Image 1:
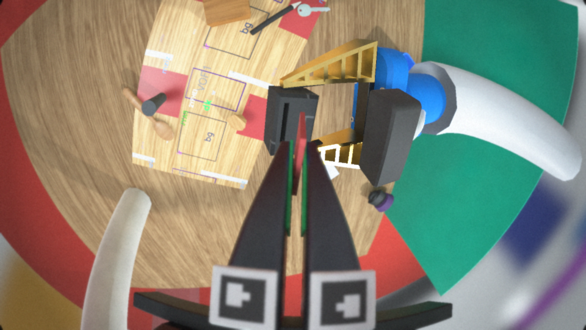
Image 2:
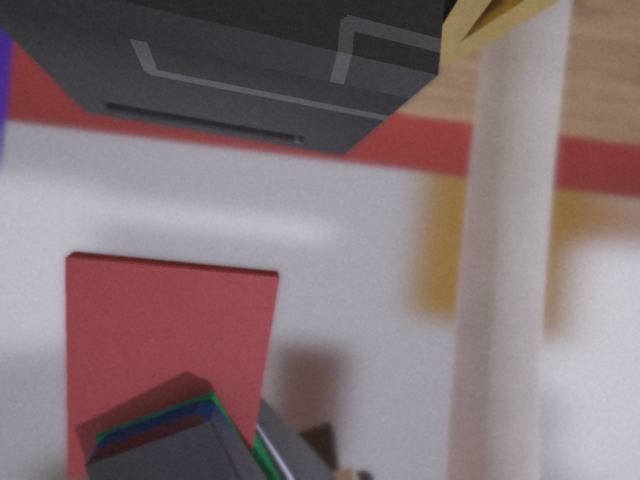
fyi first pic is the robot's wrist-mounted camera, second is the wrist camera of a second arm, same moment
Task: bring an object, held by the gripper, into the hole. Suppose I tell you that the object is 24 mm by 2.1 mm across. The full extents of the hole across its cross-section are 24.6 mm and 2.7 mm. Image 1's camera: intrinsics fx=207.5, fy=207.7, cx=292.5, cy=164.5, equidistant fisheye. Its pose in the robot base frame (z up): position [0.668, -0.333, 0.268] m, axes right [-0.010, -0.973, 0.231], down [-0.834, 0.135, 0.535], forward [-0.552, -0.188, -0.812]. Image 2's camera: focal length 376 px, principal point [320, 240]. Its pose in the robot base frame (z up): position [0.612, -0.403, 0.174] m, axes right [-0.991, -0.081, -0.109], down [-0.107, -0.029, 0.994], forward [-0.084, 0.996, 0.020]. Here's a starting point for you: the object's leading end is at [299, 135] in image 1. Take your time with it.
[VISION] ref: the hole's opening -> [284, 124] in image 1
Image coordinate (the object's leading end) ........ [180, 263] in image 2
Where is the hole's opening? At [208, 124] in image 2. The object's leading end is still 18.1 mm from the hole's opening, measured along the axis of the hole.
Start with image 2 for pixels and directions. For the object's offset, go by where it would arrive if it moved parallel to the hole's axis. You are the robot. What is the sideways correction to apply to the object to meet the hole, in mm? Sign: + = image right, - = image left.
+1 mm

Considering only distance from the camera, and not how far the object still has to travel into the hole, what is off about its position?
It is too close to the camera

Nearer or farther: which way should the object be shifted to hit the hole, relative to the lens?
Farther

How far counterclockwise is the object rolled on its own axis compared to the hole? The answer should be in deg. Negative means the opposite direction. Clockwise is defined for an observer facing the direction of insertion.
1

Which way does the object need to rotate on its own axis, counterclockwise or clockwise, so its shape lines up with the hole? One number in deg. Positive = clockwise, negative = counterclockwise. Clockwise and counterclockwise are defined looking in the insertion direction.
1

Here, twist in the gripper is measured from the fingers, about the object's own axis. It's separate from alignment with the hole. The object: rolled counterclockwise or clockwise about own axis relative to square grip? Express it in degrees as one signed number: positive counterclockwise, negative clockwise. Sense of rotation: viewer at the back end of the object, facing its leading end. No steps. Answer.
-6

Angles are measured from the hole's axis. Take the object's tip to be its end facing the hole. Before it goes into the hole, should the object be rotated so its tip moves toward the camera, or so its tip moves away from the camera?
It should be rotated so its tip moves away from the camera.

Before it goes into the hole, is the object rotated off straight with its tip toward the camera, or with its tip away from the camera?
It's rotated with its tip toward the camera.

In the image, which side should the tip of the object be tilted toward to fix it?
Right

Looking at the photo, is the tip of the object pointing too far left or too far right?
It's pointing too far left.
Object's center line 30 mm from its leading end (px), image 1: [298, 166]
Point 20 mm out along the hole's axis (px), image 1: [295, 139]
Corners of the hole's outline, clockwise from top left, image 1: [284, 103], [289, 103], [284, 143], [279, 143]
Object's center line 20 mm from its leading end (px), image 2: [169, 401]
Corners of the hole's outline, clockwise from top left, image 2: [100, 101], [303, 137], [299, 143], [107, 110]
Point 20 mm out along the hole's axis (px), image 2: [190, 279]
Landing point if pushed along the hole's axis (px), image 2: [197, 116]
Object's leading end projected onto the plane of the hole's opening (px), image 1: [288, 122]

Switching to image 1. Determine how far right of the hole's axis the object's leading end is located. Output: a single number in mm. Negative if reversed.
2

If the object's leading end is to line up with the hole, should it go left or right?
Left
